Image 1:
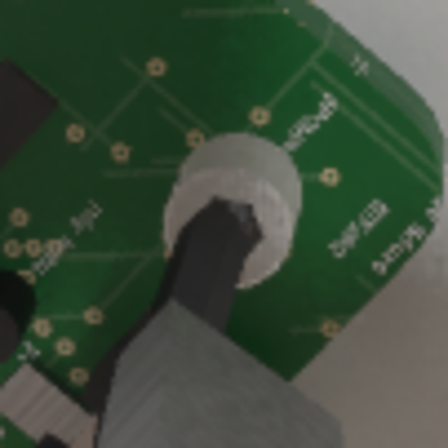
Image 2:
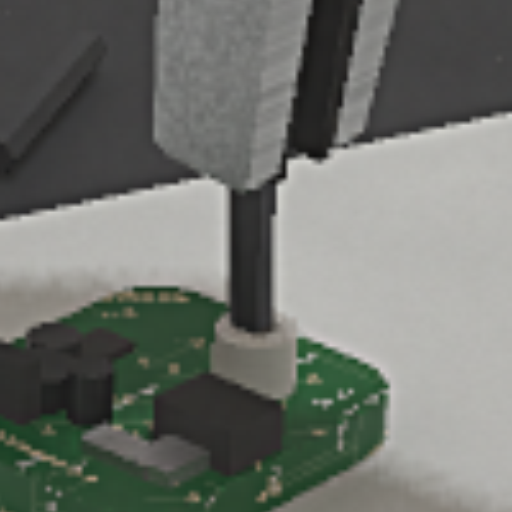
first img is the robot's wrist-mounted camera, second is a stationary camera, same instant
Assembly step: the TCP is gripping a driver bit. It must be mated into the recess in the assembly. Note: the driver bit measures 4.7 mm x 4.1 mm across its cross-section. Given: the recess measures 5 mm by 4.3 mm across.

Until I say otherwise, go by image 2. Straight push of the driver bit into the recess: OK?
No. Tilt the driver bit's back end 8° away from the camera, pivoting on its tip. Move the driver bit 0.7 mm right. Then slide it straight in.
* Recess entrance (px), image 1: (226, 230)
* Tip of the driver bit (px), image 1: (215, 235)
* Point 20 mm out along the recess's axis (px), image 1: (180, 367)
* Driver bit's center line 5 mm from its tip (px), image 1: (201, 276)
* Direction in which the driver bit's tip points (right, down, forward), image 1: [0.11, -0.38, 0.92]
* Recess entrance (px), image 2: (256, 324)
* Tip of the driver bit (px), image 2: (250, 321)
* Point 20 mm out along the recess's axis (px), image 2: (266, 143)
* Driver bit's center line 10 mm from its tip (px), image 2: (251, 239)
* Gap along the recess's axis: 0.4 mm
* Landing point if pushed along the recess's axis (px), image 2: (250, 325)
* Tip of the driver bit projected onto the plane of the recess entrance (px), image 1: (216, 232)
